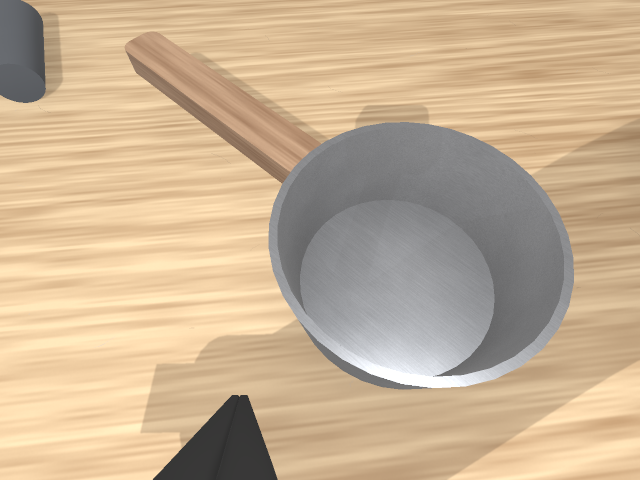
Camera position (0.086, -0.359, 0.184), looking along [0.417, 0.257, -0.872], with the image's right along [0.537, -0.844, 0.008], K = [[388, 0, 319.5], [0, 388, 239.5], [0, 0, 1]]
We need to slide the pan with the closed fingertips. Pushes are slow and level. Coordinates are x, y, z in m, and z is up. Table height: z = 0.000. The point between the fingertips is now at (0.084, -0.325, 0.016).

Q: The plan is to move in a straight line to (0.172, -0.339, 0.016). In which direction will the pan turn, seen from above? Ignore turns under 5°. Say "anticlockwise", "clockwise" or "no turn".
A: no turn
